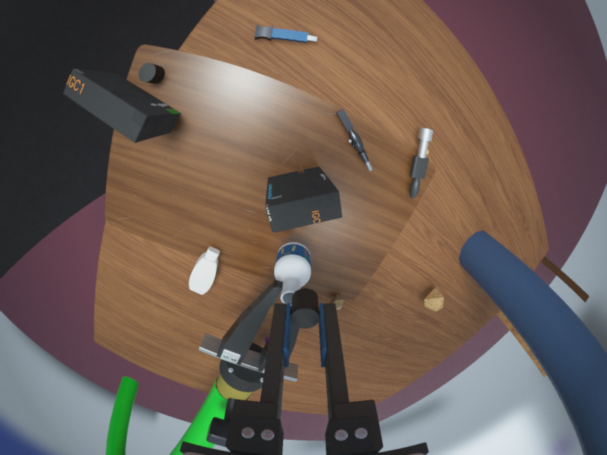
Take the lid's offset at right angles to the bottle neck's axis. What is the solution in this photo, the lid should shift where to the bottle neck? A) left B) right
A

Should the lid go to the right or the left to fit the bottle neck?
It should go to the left.

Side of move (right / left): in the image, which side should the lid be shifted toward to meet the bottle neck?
Left

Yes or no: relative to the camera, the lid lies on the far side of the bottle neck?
No

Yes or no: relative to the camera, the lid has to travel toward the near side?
No

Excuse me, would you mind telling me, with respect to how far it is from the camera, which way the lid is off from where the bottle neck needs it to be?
Too near the camera
